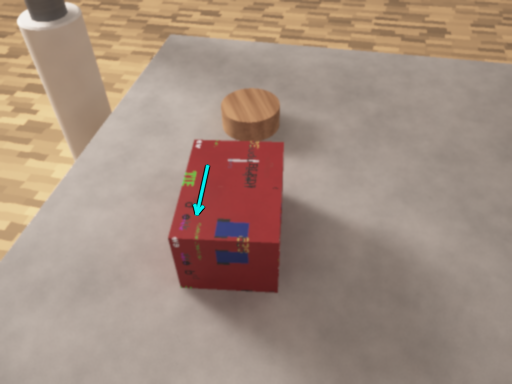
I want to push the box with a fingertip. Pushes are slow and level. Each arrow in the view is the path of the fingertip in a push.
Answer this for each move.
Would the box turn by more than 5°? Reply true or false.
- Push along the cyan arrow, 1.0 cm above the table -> true
